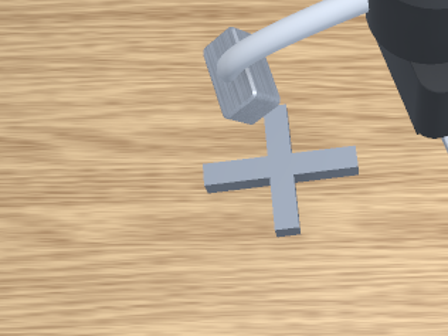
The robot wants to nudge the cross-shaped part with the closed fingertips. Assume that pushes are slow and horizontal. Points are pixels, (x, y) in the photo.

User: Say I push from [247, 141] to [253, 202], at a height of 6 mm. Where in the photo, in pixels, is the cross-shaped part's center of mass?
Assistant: [281, 169]

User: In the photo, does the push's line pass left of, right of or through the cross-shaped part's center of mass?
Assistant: Left of it

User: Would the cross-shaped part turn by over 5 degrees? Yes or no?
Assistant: Yes
